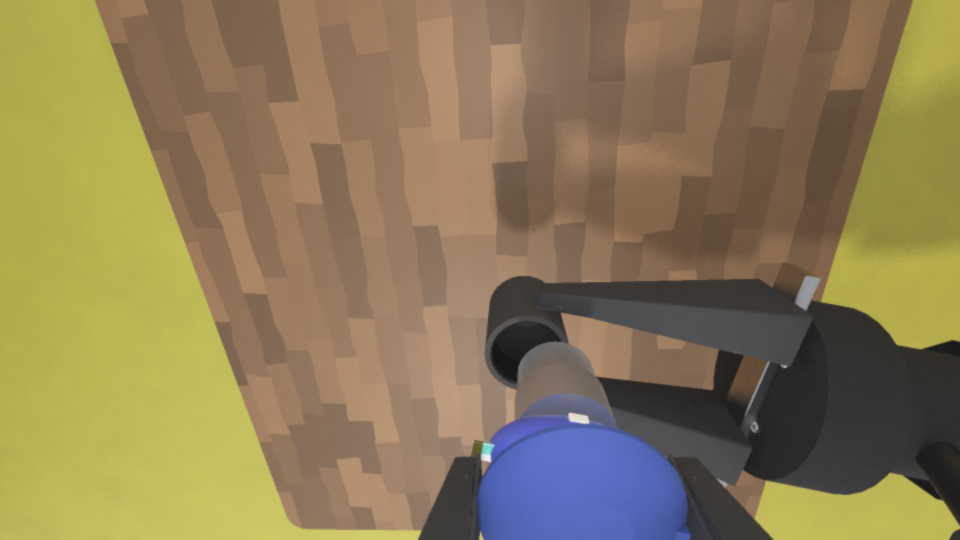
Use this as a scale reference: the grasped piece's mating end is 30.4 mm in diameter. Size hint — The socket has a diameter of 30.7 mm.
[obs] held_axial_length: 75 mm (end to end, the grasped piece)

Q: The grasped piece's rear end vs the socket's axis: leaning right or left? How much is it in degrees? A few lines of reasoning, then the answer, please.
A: Tip at (554, 373)
50 mm back along its center line: (570, 462)
If it were straight, that would be at (571, 465)
The difference has a component of 0.7 px left
At about 3.37 px/mm, that's 0.7 / 3.37 = 0.2 mm
Its rear end leans asin(0.2 / 50) = 0° that way
Answer: 0 degrees

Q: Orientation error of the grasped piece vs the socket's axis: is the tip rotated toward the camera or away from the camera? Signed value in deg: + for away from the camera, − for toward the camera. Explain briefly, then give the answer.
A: If it were straight, the grasped piece would be seen about 33° from end-on
It's seen about 32° from end-on
Its rear end leans 33 - 32 = 1° toward the camera, so its tip points away from the camera
Answer: 1

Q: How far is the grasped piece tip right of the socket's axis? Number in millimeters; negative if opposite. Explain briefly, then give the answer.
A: Tip at (554, 373), socket at (527, 354)
Gap along the axis ≈ 12.4 mm
Pushed straight in, it lands at (551, 357)
Its miss has a component of 23.8 px right
Scale that way ≈ 2.31 px/mm
Offset = 23.8 / 2.31 = 10.3 mm
Answer: 10.3

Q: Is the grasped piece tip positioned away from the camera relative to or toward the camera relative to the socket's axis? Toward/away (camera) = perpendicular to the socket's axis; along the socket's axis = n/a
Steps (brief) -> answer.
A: Tip at (554, 373), socket at (527, 354)
Gap along the axis ≈ 12.4 mm
Pushed straight in, it lands at (551, 357)
Its miss has a component of 5.2 px away from the camera
Scale that way ≈ 2.01 px/mm
Offset = 5.2 / 2.01 = 2.6 mm
Answer: away

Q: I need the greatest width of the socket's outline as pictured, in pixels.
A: 70 px

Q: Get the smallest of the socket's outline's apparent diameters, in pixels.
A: 61 px

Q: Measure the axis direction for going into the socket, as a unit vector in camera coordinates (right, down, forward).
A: [0.06, -0.33, 0.94]

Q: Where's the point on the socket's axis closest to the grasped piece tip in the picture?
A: (528, 370)
